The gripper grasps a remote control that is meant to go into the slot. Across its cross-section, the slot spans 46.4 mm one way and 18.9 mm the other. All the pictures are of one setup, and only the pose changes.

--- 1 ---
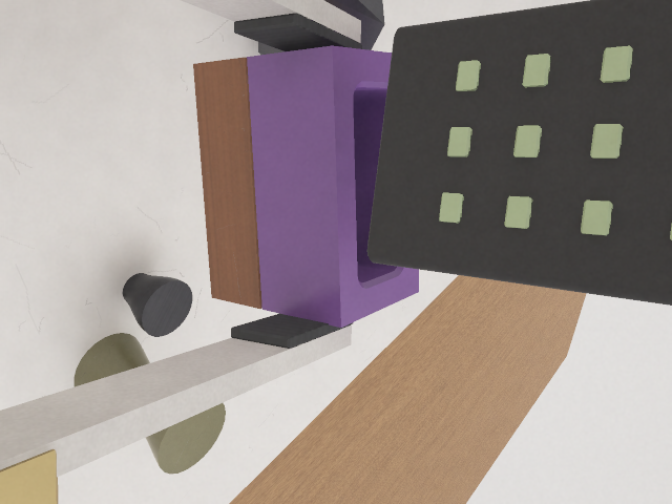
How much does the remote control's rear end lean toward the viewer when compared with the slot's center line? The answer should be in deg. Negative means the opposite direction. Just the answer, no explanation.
0.0
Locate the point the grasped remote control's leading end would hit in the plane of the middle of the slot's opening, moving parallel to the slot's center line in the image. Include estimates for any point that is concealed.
x=337, y=151
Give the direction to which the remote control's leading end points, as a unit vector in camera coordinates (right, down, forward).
[-0.78, -0.11, 0.61]

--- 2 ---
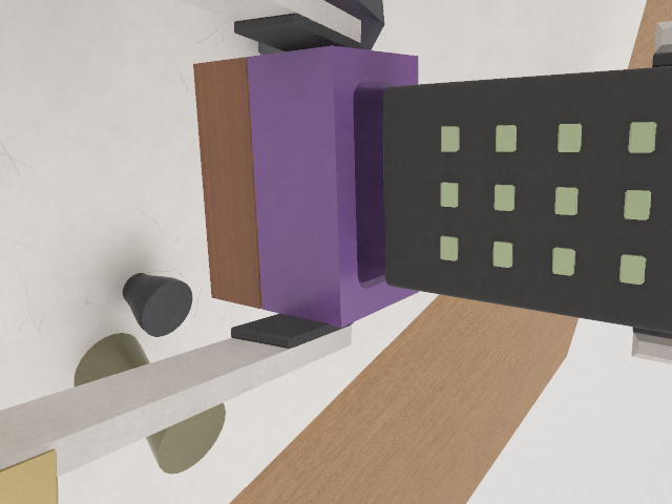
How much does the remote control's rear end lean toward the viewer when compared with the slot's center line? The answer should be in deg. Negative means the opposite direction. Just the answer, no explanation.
0.0
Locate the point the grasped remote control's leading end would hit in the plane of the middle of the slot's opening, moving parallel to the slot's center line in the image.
x=381, y=185
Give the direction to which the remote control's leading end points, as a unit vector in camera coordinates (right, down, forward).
[-0.78, -0.11, 0.61]

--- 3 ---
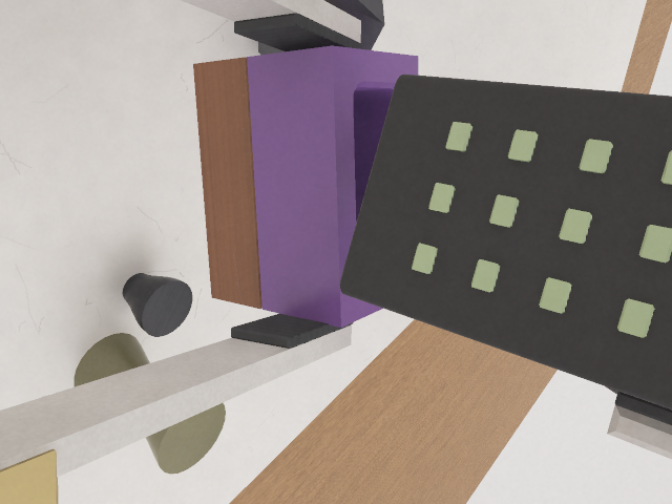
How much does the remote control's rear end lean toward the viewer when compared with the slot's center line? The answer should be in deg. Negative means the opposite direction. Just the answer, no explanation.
-1.3
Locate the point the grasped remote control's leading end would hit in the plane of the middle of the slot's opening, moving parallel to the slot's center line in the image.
x=340, y=189
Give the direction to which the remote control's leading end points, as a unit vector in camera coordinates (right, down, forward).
[-0.78, -0.24, 0.57]

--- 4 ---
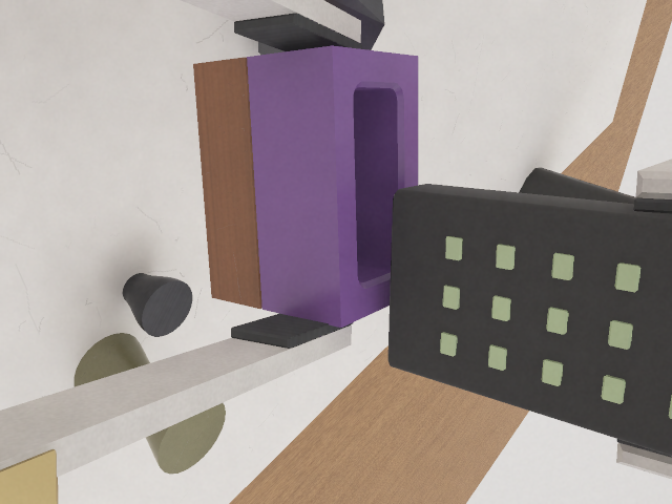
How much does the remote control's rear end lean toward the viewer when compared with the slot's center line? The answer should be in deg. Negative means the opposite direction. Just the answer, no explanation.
-0.7
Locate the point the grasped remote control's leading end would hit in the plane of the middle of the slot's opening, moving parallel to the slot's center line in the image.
x=395, y=273
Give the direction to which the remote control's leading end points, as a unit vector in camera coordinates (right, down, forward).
[-0.79, -0.15, 0.60]

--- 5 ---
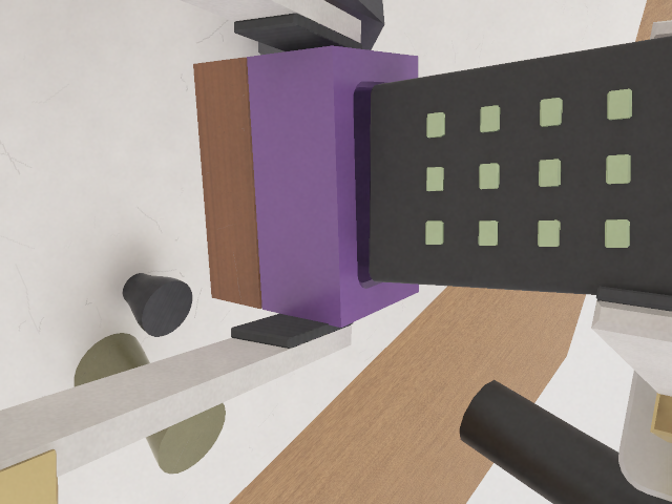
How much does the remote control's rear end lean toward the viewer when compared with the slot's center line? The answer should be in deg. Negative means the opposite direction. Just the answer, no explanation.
-2.2
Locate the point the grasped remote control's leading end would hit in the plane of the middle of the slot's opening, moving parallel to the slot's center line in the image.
x=381, y=185
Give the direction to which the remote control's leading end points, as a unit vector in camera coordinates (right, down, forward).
[-0.81, -0.02, 0.59]

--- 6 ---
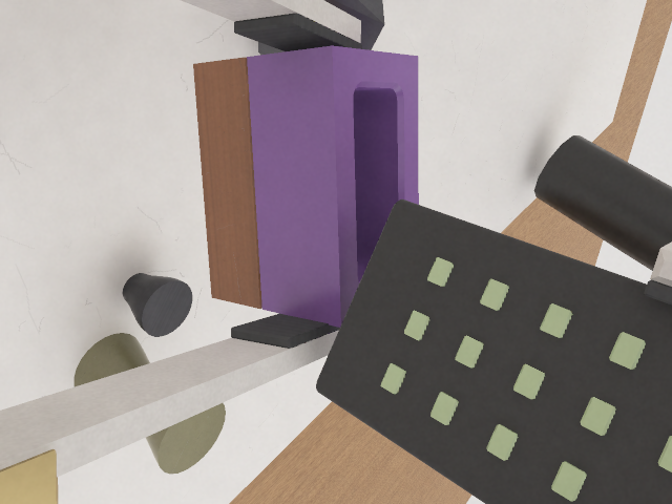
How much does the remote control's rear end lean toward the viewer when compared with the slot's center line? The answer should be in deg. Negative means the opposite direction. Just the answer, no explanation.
1.5
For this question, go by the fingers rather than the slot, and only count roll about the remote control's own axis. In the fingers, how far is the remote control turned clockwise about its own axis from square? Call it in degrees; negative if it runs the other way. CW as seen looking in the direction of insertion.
24.2
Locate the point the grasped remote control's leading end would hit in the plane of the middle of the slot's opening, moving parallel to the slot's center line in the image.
x=346, y=295
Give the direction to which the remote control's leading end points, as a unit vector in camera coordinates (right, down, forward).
[-0.72, -0.33, 0.61]

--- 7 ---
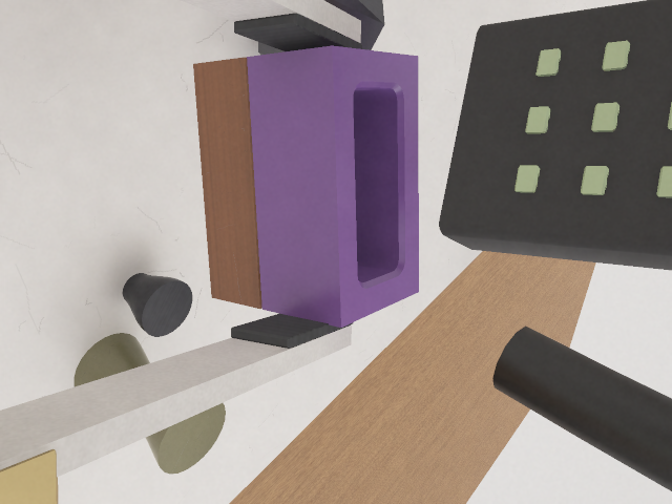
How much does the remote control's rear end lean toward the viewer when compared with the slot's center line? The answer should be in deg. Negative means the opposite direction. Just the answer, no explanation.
1.4
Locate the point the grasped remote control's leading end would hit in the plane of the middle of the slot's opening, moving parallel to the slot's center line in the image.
x=382, y=140
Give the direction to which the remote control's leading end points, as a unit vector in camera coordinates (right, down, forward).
[-0.77, -0.10, 0.63]

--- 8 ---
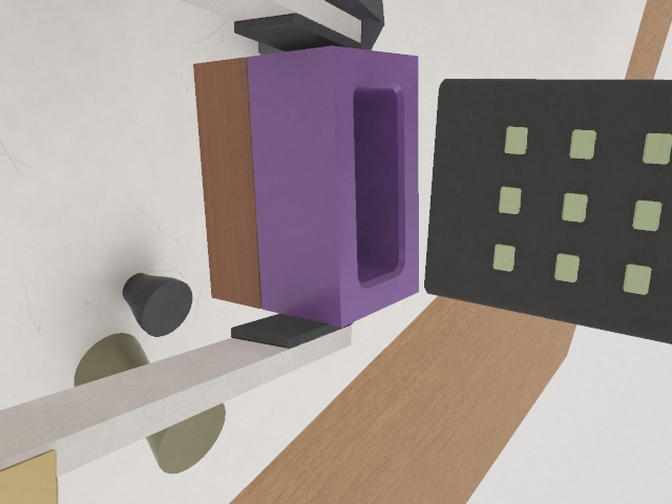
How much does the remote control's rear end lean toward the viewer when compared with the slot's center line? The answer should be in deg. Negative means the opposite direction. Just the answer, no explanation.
-5.6
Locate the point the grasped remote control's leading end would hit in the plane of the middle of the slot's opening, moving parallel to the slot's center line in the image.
x=375, y=184
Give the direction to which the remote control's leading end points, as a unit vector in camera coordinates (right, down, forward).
[-0.84, -0.15, 0.52]
